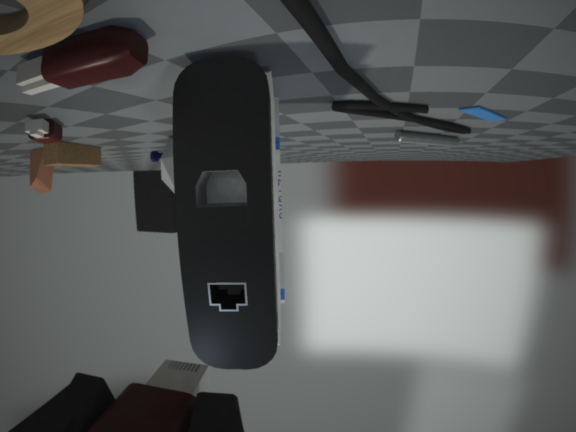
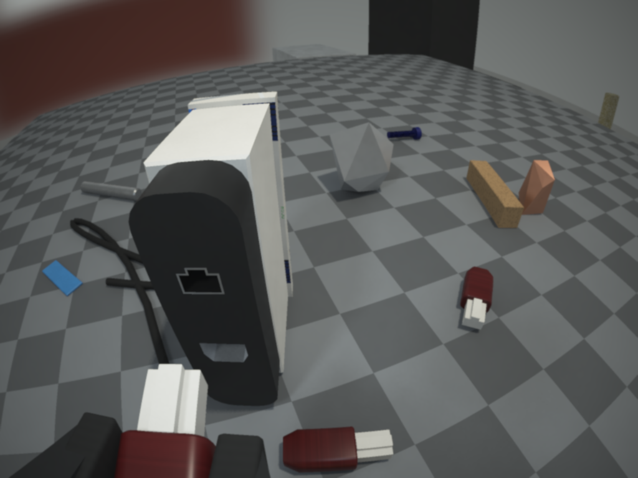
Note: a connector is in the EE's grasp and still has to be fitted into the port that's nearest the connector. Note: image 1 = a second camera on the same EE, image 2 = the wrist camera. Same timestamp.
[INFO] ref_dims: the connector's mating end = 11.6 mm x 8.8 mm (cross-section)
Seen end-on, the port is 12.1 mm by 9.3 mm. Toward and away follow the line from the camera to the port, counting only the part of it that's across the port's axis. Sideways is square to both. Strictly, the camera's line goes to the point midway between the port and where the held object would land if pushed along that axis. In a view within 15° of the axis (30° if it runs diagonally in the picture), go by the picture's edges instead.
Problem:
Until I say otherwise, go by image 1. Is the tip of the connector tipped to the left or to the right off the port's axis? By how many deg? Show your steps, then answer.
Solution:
Tip at (188, 372)
20 mm back along its center line: (157, 421)
If it were straight, that would be at (165, 424)
The difference has a component of 8.7 px to the left
At about 4.98 px/mm, that's 8.7 / 4.98 = 1.7 mm
Its back end leans asin(1.7 / 20) = 5° that way, so its tip points to the right
Answer: 5° right

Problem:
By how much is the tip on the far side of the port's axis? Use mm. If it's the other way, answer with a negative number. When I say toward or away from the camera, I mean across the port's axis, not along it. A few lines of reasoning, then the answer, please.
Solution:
Image 1: tip at (188, 372), port at (227, 294)
Image 2: tip at (178, 376), port at (200, 284)
Let g be the gap along the axis, d the offset away from image 1's camera, and s the offset to the right in image 1
s ≈ -0.8 mm
In image 1 it looks 22.9 mm out along the axis: 0.39 g + 0.92 d + 0.01 s = 22.9
In image 2 it looks 20.7 mm out along the axis: 0.74 g - 0.67 d - 0.01 s = 20.7
Solving: g = 36.5 mm, d = 9.4 mm
Answer: 9.4

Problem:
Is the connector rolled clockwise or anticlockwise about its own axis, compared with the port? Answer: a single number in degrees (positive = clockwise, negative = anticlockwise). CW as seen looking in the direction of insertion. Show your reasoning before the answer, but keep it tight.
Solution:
Across its tip, its midline runs from (167, 369) to (210, 375)
Matched to the port, that would run from (168, 370) to (210, 375)
So it's rolled about 2° clockwise
Answer: 2

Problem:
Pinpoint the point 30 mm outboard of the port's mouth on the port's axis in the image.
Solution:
(209, 334)

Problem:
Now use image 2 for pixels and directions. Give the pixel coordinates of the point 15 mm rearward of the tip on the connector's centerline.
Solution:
(170, 442)

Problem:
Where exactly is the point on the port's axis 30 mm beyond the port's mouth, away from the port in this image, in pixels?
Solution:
(175, 369)

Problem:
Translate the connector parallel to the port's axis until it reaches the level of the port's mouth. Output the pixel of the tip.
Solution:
(210, 263)

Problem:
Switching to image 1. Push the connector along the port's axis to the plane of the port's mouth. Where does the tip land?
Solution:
(215, 315)
